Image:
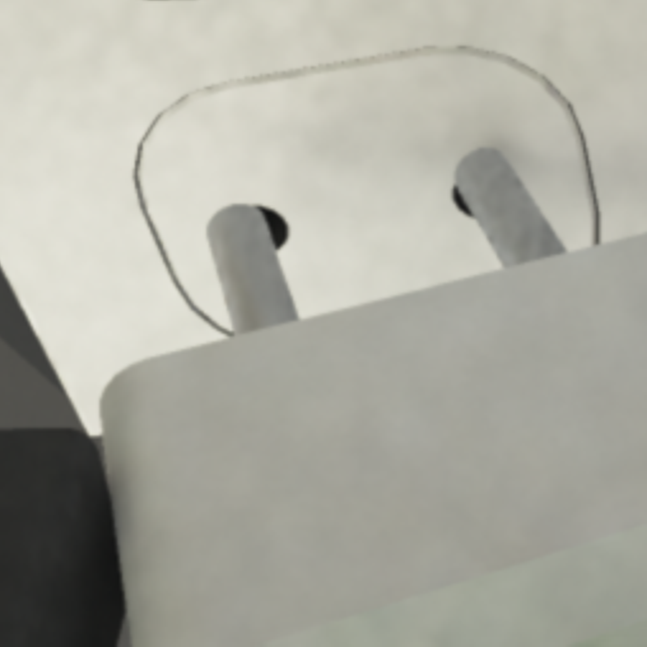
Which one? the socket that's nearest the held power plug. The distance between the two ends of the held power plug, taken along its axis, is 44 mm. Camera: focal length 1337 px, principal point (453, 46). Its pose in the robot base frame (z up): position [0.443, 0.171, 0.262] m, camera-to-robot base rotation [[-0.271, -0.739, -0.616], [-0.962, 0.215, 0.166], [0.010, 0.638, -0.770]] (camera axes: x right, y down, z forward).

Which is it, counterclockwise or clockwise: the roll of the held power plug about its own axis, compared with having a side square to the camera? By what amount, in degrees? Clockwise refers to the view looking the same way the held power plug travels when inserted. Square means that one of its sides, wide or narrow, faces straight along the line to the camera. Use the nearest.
clockwise, 16°

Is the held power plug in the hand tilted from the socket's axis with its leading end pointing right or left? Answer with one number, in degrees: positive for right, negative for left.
-19

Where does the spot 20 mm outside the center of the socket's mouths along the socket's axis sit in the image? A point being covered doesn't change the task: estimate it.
(349, 401)

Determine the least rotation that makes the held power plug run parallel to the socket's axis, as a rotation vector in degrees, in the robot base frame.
[-19, 2, 2]

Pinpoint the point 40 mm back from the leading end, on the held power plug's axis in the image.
(565, 636)

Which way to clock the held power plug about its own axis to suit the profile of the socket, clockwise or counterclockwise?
counterclockwise

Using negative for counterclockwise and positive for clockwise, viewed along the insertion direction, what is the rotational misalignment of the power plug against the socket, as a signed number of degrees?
+10°

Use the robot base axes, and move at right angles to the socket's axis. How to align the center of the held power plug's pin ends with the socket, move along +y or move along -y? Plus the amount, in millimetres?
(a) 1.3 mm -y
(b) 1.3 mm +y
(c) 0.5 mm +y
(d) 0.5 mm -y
b

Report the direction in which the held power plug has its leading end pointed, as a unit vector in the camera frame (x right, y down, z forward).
[-0.32, -0.46, 0.83]

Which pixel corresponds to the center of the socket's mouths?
(370, 212)

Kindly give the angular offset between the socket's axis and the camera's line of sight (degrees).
40°

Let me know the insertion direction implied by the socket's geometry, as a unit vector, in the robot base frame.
[-0.13, 0.01, -0.99]

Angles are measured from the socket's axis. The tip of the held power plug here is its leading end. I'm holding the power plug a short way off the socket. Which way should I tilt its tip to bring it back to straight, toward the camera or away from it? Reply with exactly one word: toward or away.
toward

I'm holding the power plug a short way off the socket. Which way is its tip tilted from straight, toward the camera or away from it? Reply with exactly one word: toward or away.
away

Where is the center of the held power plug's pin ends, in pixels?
(359, 195)

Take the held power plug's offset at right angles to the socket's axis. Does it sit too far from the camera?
No.

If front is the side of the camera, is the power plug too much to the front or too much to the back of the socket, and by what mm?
Too much to the front, 5.7 mm.

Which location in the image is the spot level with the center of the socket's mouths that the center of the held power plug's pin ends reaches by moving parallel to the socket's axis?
(364, 155)
